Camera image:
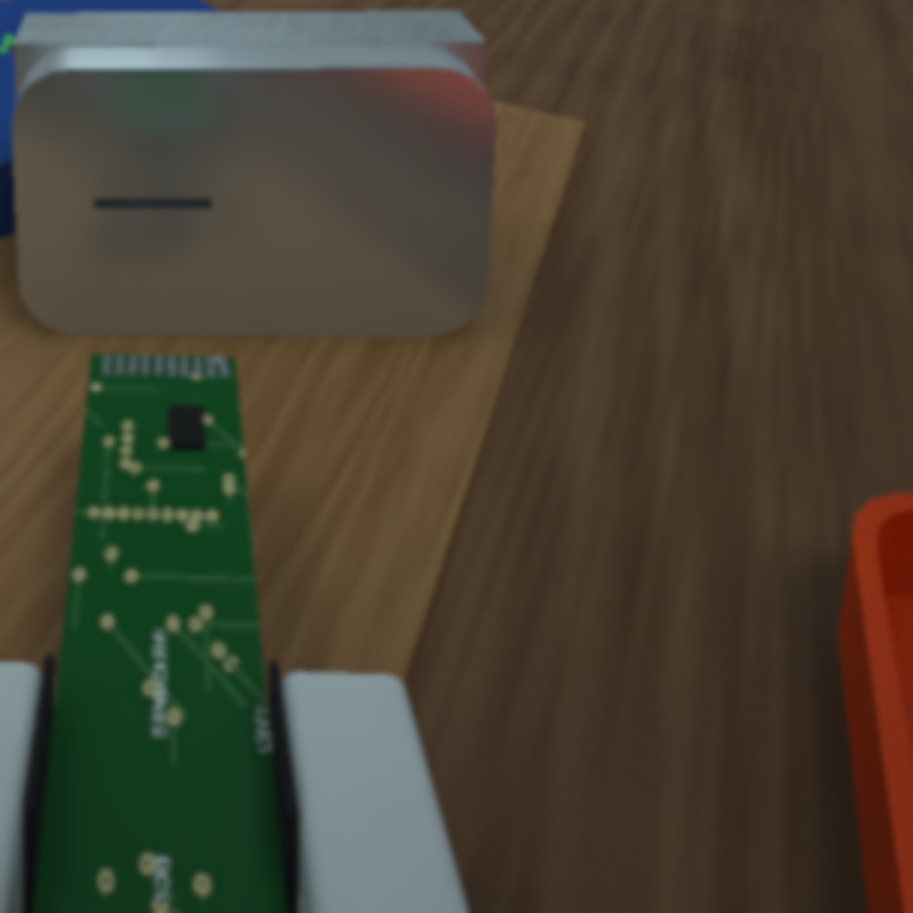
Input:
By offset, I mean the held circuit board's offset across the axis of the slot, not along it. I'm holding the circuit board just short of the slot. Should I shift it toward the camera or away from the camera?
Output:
I should shift it toward the camera.

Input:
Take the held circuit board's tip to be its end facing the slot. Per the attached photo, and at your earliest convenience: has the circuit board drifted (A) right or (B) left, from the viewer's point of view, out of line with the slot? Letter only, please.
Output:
A

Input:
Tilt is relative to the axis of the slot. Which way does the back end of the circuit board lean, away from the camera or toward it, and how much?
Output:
Away from the camera, 5.0 degrees.
